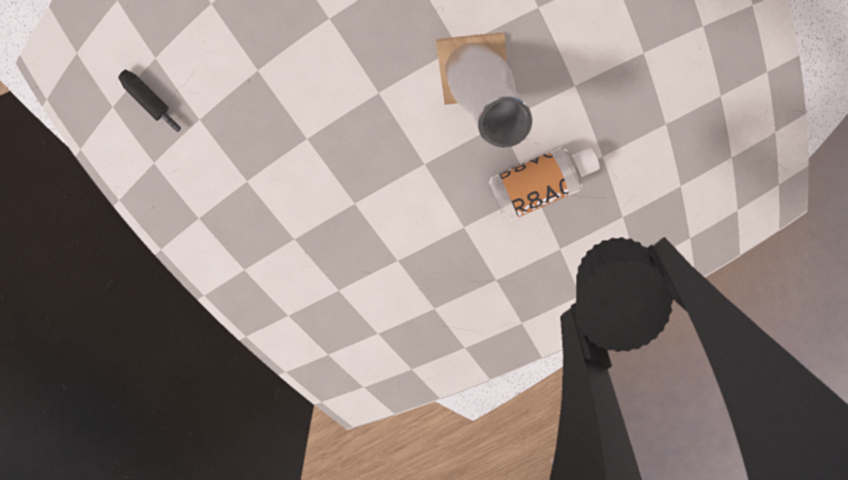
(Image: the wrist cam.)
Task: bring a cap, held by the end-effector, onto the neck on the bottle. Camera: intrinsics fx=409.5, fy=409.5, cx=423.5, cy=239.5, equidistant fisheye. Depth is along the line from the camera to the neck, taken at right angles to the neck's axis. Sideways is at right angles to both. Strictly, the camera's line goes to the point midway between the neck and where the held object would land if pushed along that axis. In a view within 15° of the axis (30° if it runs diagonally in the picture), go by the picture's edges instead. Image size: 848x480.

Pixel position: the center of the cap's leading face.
(617, 278)
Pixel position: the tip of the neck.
(505, 123)
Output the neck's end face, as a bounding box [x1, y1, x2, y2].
[477, 96, 533, 148]
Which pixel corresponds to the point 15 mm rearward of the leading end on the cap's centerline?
(622, 300)
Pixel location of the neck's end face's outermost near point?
(491, 101)
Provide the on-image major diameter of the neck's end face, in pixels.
56 px
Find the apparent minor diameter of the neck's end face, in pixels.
51 px
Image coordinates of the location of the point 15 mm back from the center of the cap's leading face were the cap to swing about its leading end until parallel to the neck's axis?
(637, 317)
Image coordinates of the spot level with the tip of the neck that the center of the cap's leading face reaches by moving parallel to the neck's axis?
(568, 191)
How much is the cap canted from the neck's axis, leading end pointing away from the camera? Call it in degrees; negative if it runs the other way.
29
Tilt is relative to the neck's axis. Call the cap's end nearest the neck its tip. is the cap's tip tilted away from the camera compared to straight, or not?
yes
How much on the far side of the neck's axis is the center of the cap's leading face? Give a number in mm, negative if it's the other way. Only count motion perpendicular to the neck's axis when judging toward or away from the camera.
36.4
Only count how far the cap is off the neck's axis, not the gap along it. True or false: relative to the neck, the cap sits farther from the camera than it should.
True
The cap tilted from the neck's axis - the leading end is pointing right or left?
Right
